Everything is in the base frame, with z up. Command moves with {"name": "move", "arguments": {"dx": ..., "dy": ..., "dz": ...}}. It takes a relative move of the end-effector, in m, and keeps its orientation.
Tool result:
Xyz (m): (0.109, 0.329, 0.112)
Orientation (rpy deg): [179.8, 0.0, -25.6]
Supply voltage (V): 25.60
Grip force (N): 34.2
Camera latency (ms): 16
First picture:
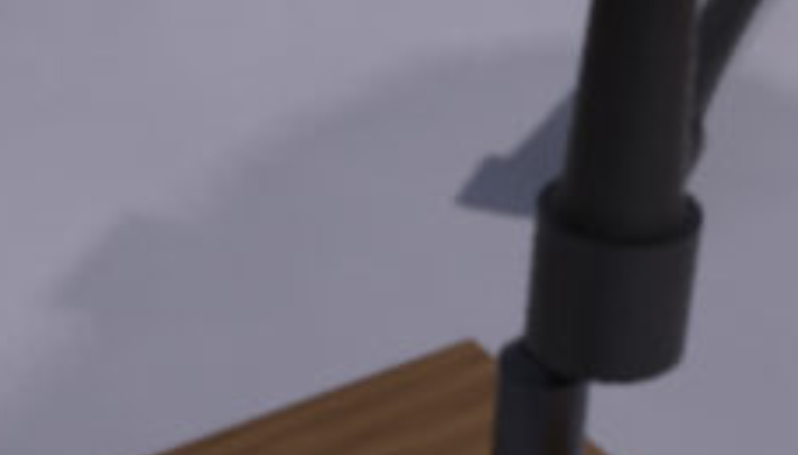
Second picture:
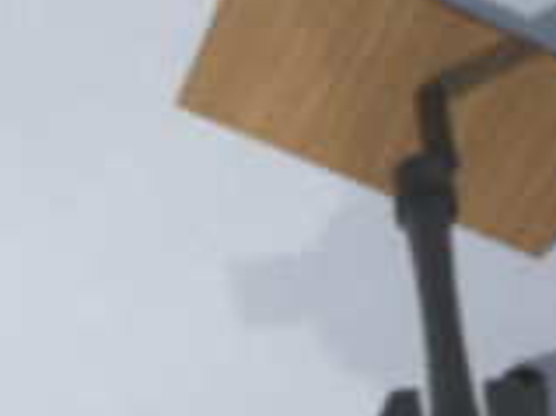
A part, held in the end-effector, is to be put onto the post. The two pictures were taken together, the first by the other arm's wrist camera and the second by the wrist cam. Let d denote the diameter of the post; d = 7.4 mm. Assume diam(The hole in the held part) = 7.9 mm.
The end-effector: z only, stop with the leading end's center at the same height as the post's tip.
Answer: {"name": "move", "arguments": {"dx": 0.000, "dy": 0.000, "dz": -0.001}}
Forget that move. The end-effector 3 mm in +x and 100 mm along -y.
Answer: {"name": "move", "arguments": {"dx": 0.003, "dy": -0.100, "dz": 0.000}}
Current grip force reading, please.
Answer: 34.2 N
